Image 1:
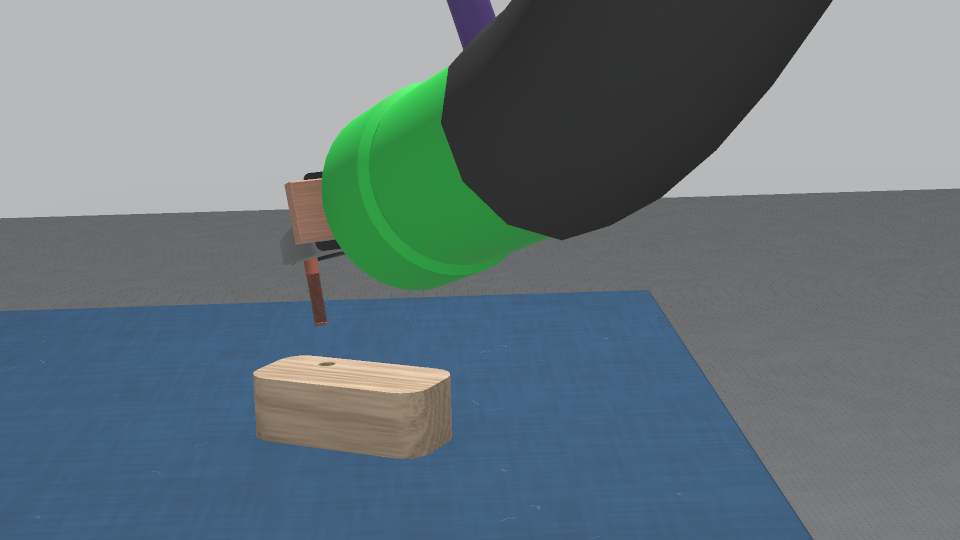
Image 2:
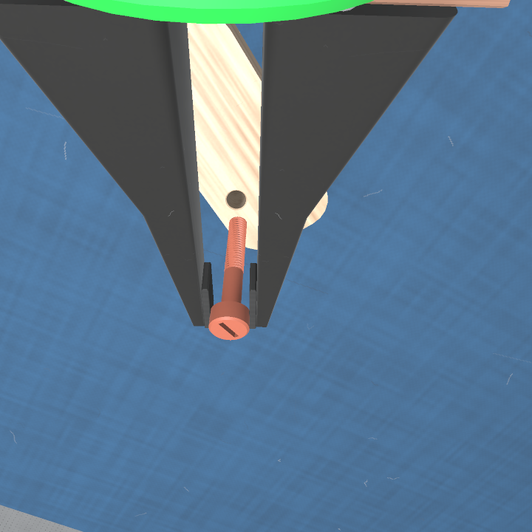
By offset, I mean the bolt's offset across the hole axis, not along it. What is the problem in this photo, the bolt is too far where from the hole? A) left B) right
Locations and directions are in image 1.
A

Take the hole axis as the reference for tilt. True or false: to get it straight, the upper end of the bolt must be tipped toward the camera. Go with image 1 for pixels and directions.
True

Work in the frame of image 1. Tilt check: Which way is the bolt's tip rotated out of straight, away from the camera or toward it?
The tip is rotated 20° toward the camera.

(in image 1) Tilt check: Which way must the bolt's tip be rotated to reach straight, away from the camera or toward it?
The tip must be rotated 20° away from the camera.

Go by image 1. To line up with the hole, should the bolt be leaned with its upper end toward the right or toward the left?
Its upper end should be leaned toward the right.

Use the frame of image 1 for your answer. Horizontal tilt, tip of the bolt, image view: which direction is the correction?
Left
